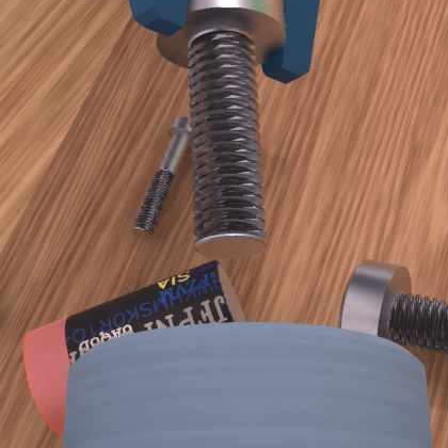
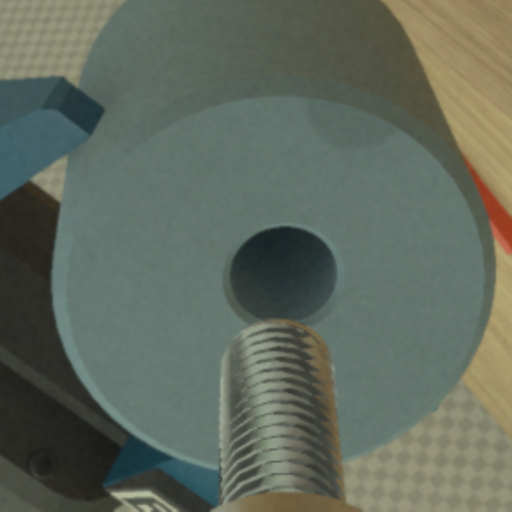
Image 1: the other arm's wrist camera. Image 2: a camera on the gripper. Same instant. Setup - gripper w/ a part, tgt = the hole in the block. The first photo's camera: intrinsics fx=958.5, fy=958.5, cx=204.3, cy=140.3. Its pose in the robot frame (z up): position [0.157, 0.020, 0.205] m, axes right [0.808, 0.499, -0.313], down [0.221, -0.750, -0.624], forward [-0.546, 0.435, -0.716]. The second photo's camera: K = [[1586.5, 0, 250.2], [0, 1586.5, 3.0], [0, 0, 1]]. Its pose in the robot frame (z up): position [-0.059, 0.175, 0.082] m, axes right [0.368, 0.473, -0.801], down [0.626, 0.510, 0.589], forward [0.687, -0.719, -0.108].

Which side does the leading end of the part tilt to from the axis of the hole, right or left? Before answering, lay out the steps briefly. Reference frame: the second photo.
Leading end at x=277, y=364
20 mm back along its center line: x=281, y=478
If it were straight, that would be at x=292, y=476
The difference has a component of 10.9 px left
At about 10.69 px/mm, that's 10.9 / 10.69 = 1.0 mm
Its back end leans asin(1.0 / 20) = 3° that way, so its leading end points right
Answer: Right
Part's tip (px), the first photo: x=230, y=248
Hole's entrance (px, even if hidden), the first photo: x=242, y=369
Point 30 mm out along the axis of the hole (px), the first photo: x=239, y=187
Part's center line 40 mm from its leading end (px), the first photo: x=220, y=31
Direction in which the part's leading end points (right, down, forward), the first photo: [0.03, 0.91, -0.41]
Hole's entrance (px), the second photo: x=284, y=278
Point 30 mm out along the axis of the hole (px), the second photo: x=306, y=422
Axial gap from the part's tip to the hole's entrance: 18.8 mm
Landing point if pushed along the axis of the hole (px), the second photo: x=266, y=279
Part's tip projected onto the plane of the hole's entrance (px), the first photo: x=231, y=367
